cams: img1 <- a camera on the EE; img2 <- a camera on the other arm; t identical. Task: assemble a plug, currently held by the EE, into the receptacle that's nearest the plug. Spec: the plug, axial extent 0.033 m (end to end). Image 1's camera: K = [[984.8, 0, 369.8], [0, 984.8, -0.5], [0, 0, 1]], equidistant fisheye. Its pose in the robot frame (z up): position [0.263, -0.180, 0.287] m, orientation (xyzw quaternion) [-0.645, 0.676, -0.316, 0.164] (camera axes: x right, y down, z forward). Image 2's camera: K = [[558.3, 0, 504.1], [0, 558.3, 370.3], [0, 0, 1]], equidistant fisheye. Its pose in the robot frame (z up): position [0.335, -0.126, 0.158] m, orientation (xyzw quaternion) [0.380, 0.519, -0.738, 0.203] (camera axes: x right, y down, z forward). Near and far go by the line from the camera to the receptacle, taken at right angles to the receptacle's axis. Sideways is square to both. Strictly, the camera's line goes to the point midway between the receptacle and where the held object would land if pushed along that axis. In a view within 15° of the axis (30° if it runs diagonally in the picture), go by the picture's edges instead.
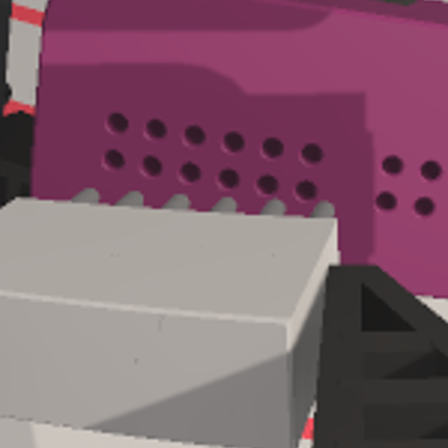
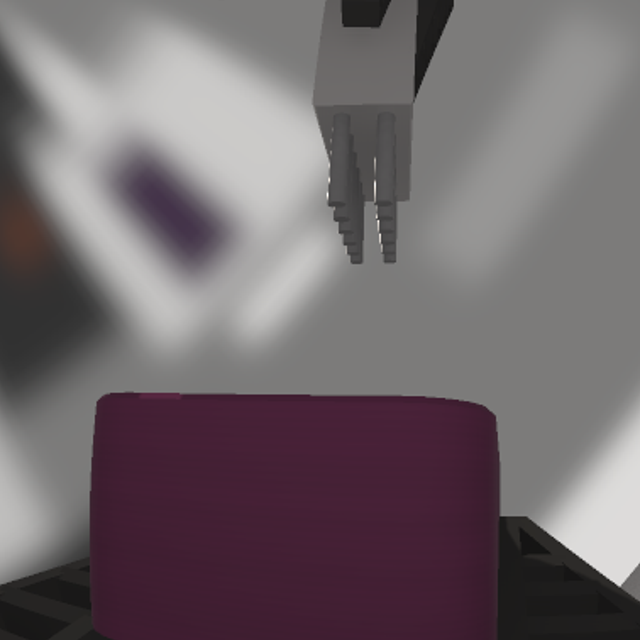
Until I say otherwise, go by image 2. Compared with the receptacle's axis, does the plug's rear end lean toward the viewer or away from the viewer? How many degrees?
Toward, 9 degrees
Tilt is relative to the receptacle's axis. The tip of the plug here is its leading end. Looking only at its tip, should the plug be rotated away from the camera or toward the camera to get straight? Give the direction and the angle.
Toward the camera, 9°
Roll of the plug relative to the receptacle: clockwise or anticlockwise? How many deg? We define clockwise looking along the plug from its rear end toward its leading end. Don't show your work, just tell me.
Anticlockwise, 9 degrees
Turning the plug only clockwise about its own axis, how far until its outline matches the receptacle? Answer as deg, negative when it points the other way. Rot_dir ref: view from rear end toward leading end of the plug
+9
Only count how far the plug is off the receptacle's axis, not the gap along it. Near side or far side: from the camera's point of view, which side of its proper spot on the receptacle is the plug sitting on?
Far side
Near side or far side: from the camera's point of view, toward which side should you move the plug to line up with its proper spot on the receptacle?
Near side
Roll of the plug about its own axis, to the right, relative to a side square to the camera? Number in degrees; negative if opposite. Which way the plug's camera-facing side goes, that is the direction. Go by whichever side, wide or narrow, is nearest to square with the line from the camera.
-4
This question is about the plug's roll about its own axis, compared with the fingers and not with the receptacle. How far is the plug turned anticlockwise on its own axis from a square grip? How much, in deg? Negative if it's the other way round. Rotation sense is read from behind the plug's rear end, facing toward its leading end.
-1
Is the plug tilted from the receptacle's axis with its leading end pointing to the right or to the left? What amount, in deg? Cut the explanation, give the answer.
Right, 4 degrees
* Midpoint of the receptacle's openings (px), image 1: (210, 158)
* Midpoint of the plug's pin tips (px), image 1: (205, 227)
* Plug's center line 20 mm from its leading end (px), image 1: (141, 301)
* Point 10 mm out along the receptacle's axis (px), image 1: (200, 185)
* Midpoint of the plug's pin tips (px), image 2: (367, 237)
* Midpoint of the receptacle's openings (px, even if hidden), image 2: (359, 430)
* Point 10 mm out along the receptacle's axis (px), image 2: (363, 345)
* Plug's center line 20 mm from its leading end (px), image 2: (372, 104)
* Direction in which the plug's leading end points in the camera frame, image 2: [0.03, 1.00, -0.05]
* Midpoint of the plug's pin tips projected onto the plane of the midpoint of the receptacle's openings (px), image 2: (354, 432)
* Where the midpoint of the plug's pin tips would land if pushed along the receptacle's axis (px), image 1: (228, 152)
